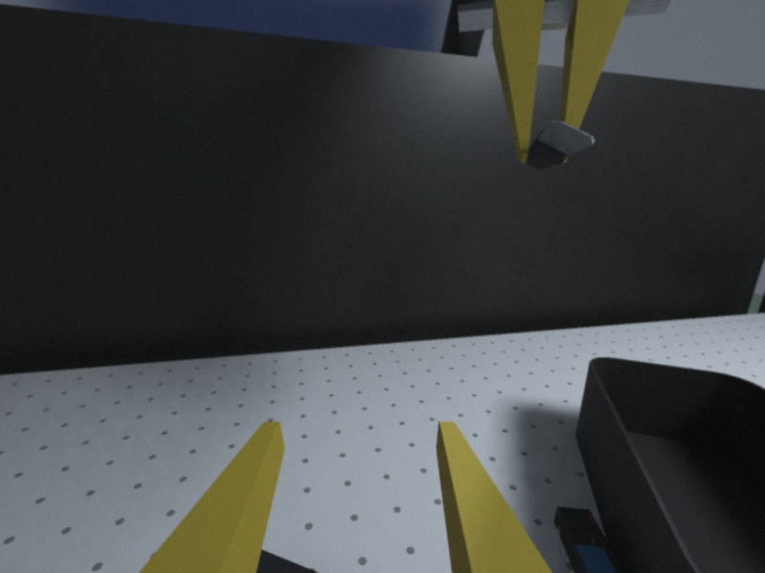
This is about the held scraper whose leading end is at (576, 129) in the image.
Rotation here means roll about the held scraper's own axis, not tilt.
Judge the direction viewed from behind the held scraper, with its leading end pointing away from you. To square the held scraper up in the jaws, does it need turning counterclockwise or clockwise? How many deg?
26 degrees clockwise
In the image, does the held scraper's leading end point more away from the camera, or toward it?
Toward
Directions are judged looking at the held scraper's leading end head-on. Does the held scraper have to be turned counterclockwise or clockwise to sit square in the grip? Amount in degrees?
26 degrees counterclockwise
